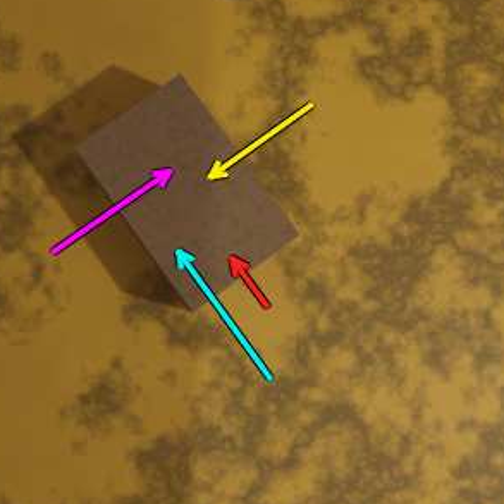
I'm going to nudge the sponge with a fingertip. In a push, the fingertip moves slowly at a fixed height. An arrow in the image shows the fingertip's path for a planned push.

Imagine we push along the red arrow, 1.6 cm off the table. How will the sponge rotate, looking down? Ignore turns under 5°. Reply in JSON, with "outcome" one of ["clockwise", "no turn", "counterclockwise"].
{"outcome": "no turn"}
